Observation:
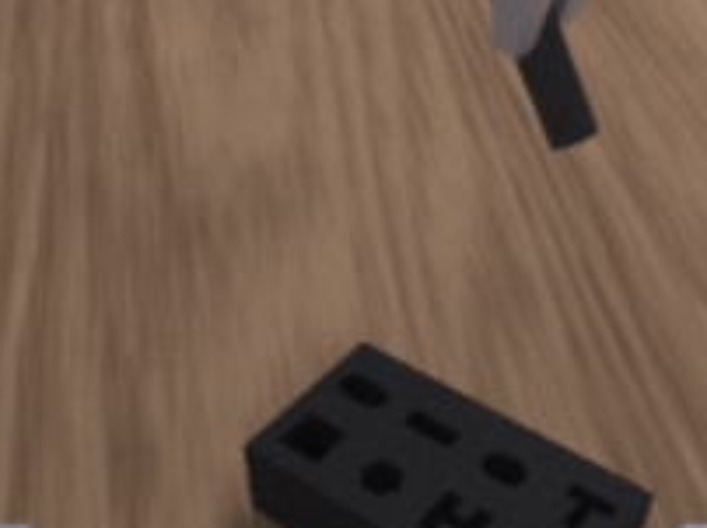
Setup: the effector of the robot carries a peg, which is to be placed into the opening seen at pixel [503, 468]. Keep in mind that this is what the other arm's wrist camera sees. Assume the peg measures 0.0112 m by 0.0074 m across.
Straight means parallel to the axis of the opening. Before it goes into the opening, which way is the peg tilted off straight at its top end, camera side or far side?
Far side

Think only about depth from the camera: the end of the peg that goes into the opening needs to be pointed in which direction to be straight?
Away from the camera

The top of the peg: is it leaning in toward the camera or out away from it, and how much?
Out away from the camera, 17.5 degrees

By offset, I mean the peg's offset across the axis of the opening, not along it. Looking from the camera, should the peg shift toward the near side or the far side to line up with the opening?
Near side

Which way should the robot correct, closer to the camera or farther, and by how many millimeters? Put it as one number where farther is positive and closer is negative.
-11 mm

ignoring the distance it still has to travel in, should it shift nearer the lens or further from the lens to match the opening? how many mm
nearer the lens, 11 mm

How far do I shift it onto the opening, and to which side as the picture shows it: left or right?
4 mm to the left

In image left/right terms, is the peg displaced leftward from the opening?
No

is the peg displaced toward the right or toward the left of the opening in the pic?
toward the right

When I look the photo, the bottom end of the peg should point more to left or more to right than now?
left

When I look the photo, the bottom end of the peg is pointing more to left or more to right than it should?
right

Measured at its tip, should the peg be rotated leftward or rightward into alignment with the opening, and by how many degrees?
Leftward, 30.6°
